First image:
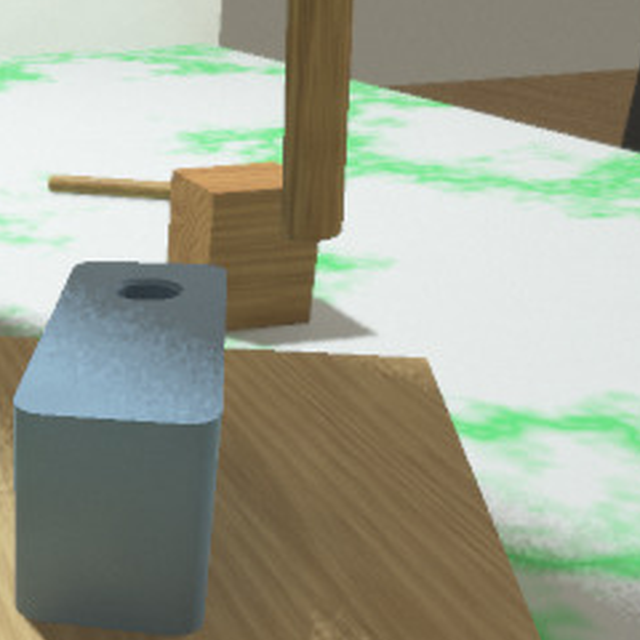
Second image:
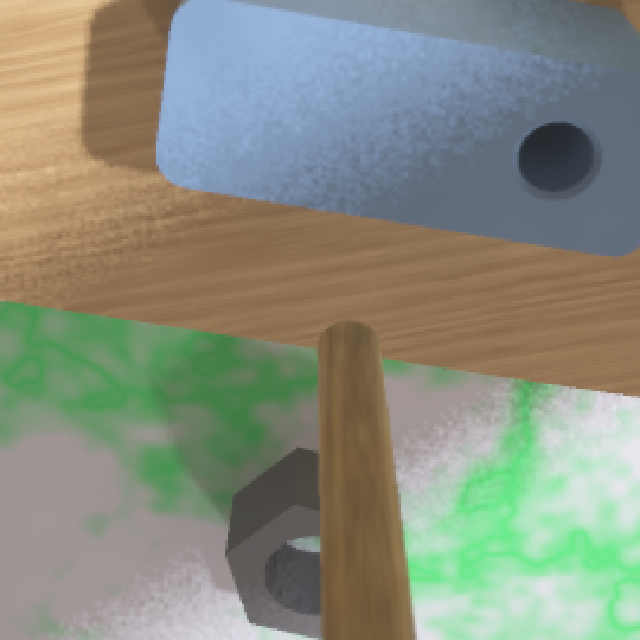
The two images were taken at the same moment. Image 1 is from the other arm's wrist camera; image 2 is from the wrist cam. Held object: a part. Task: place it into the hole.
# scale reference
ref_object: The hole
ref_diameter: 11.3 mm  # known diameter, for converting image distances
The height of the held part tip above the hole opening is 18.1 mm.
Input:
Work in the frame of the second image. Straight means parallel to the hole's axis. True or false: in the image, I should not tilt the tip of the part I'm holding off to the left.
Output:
True
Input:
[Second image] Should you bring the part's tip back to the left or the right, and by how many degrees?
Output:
The right, 3°
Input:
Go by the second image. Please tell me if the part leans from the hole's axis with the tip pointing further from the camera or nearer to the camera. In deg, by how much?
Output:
3 degrees further
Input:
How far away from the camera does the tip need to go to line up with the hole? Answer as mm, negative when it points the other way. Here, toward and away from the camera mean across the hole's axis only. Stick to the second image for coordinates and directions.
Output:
-14.0
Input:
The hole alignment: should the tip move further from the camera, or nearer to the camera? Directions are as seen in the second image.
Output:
Nearer
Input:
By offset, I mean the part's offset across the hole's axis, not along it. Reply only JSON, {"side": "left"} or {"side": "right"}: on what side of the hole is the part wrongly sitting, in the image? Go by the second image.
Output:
{"side": "left"}
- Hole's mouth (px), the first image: (146, 288)
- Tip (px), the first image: (311, 235)
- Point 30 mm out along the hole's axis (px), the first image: (155, 121)
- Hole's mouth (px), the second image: (556, 160)
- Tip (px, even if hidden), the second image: (348, 346)
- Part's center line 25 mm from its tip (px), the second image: (356, 453)
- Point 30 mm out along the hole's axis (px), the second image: (600, 260)
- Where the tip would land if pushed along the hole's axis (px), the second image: (348, 280)
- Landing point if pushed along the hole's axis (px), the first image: (298, 347)
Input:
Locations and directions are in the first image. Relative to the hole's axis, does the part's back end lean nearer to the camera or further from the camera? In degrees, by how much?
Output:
1 degree further
